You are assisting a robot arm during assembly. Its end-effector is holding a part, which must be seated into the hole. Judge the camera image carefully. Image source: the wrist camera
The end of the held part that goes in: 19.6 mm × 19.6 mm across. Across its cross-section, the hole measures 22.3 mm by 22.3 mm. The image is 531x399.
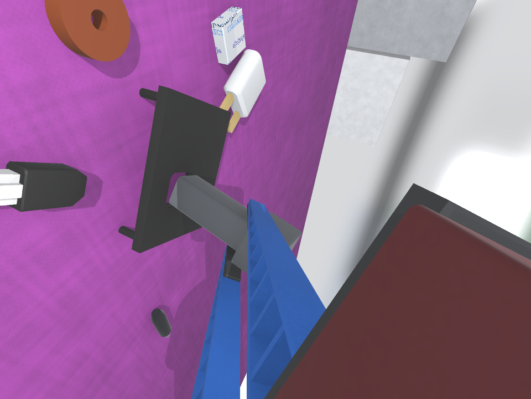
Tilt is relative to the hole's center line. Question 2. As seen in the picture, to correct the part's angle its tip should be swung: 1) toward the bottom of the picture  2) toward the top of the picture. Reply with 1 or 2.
1

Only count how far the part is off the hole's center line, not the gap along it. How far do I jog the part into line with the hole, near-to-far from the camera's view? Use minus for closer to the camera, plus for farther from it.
+2.7 mm

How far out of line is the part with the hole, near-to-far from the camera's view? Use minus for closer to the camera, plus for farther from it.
-2.7 mm

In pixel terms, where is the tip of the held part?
(183,189)

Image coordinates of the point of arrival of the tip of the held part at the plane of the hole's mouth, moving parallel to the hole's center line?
(178,187)

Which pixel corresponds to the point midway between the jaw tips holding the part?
(244,227)

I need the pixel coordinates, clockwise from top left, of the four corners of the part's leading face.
(178,176), (198,175), (188,200), (167,204)

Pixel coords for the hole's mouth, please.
(180,189)

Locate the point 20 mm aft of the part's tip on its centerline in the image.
(207,205)

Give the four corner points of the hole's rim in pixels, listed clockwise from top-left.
(172,173), (194,172), (187,202), (165,208)

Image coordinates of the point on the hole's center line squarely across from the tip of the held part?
(185,191)

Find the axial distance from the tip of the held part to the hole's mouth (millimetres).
3.8
